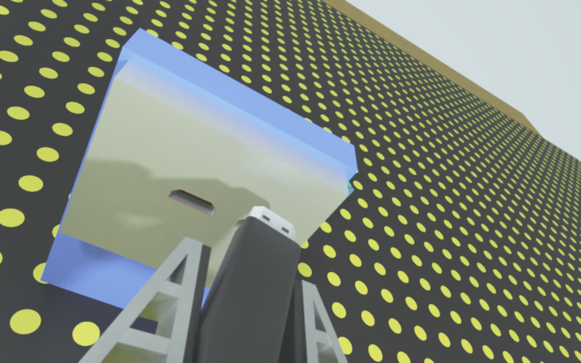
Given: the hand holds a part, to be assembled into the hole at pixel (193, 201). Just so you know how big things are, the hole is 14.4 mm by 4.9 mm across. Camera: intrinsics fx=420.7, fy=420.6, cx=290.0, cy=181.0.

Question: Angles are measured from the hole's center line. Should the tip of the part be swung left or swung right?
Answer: It should be swung left.
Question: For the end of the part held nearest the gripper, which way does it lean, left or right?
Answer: left
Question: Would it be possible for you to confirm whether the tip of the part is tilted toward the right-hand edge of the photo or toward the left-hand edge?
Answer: It is tilted toward the right-hand edge.
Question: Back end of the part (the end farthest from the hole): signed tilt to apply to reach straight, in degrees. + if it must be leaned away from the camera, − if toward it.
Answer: 6°
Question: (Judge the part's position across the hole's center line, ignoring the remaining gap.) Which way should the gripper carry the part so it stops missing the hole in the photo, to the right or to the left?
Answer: It should carry it to the left.
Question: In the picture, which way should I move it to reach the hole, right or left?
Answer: left
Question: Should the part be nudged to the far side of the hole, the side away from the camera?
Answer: Yes
